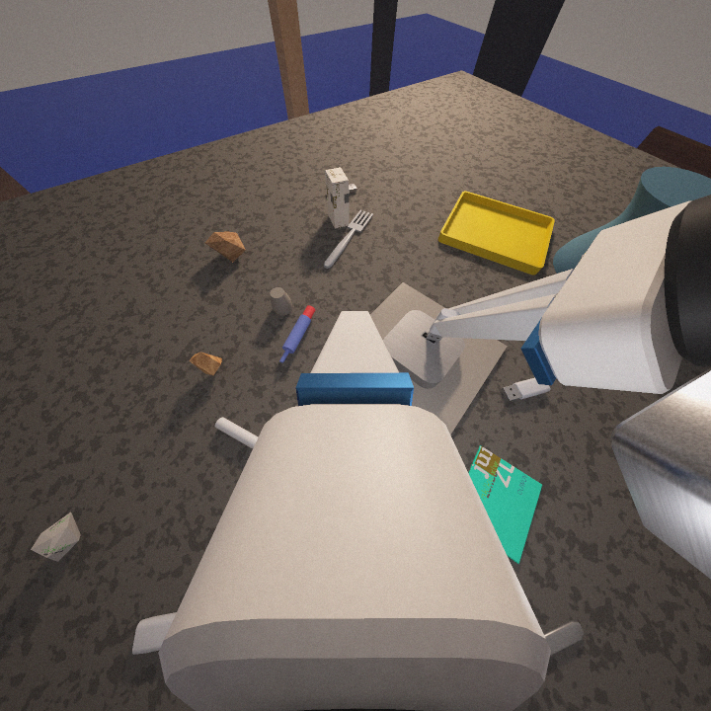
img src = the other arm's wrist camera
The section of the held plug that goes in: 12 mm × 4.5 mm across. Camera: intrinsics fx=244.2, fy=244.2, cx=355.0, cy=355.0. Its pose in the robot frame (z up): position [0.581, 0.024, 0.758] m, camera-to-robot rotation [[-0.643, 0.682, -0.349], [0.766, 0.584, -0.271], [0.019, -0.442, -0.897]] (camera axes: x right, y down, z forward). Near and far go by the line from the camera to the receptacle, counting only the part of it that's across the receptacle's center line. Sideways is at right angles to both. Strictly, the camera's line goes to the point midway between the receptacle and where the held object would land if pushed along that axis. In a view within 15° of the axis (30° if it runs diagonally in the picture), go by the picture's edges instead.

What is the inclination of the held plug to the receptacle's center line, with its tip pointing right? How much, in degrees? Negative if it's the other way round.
-3
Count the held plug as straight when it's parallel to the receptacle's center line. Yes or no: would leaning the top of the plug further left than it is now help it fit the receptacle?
yes
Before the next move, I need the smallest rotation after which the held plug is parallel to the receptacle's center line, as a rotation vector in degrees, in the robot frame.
[3, -1, 0]
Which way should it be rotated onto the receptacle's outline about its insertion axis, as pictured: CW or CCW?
CW
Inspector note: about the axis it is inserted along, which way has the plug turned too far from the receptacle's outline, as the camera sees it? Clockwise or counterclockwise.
counterclockwise
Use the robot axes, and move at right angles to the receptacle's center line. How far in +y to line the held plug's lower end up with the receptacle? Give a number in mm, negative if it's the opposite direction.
-3
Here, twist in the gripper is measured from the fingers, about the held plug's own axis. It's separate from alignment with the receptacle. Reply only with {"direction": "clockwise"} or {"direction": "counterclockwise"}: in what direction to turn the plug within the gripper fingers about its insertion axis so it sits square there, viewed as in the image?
{"direction": "clockwise"}
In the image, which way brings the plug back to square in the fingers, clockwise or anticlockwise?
clockwise
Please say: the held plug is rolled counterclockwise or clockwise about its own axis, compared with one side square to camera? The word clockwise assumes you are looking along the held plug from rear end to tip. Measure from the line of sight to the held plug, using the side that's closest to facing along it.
counterclockwise
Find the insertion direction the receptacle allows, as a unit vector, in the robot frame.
[0.00, 0.00, -1.00]
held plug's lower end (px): (433, 338)
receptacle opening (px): (429, 337)
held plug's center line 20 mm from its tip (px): (441, 326)
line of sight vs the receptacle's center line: 35°
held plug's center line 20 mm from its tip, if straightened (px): (440, 325)
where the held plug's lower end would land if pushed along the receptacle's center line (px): (432, 338)
